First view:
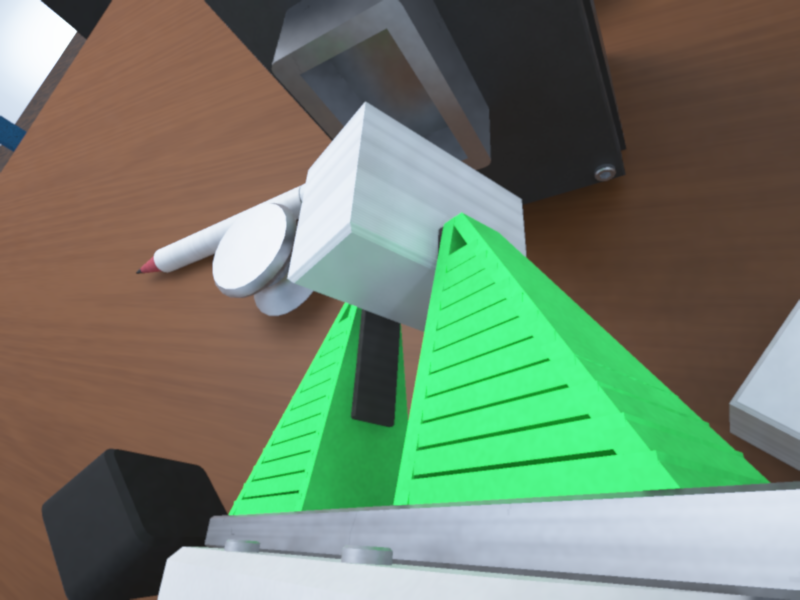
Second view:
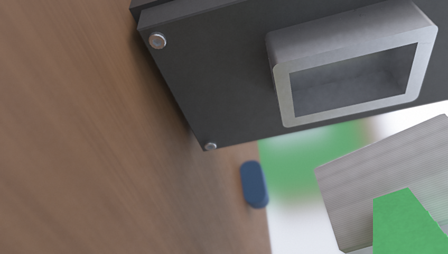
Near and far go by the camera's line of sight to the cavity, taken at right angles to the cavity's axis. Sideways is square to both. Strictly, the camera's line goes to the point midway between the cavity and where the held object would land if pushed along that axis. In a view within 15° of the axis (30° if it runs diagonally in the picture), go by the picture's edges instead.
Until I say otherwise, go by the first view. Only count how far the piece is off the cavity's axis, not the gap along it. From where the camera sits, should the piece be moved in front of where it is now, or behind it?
behind
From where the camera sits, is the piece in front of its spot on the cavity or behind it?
in front
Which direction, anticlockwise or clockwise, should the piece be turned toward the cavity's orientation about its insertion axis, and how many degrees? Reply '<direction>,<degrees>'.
clockwise,23.3
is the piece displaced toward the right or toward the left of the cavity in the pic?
toward the right
